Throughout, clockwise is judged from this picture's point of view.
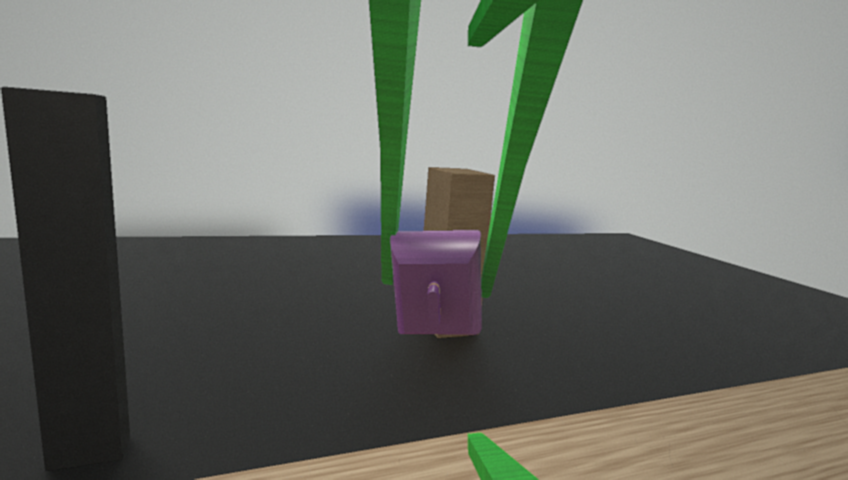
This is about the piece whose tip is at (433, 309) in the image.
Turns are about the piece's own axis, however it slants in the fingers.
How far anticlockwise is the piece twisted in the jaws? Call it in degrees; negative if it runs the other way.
9
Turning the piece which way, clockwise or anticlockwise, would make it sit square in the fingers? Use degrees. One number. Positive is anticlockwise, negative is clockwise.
-9
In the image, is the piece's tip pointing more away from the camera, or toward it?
Toward
